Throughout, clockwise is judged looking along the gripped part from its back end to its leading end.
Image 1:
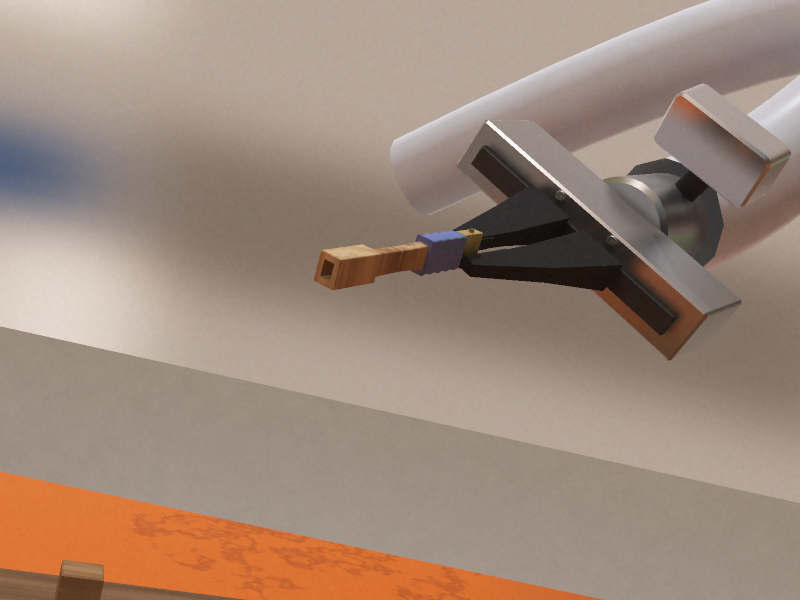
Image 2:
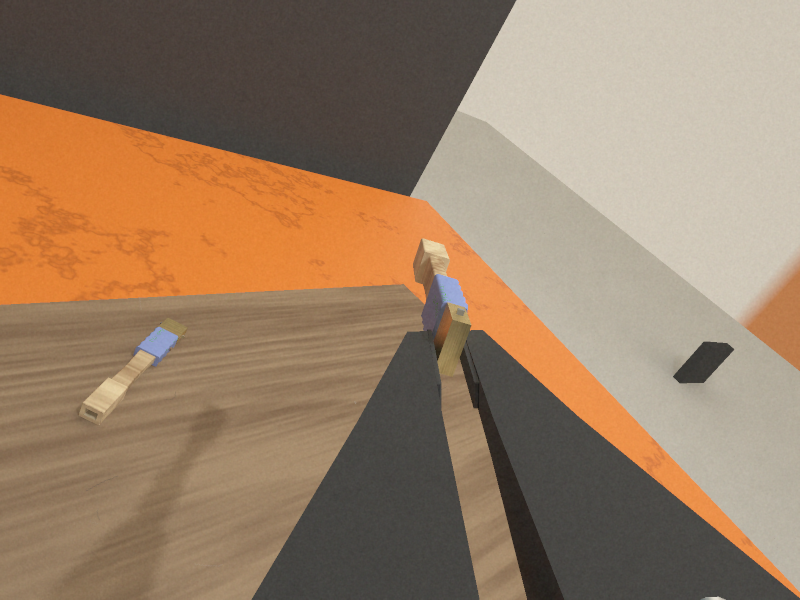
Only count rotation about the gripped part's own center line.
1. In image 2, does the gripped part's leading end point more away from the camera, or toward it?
away

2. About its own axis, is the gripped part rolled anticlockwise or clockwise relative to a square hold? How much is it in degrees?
18 degrees clockwise
